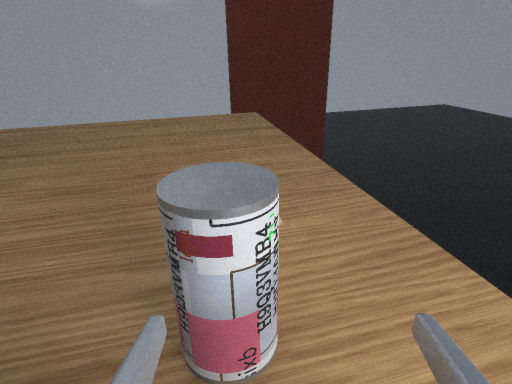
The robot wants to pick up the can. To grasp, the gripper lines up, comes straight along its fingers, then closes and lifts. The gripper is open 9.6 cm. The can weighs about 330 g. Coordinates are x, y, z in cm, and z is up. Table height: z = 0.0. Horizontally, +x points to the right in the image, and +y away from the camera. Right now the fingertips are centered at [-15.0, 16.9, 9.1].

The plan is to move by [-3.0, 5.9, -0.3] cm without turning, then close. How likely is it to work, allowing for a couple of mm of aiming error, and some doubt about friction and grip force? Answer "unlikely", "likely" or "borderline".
likely

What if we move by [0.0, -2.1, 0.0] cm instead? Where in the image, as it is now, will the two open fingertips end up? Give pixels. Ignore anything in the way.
[149, 374] and [442, 372]

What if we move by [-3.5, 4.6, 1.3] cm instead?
[116, 233] and [307, 231]

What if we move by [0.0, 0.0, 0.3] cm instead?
[165, 318] and [416, 316]
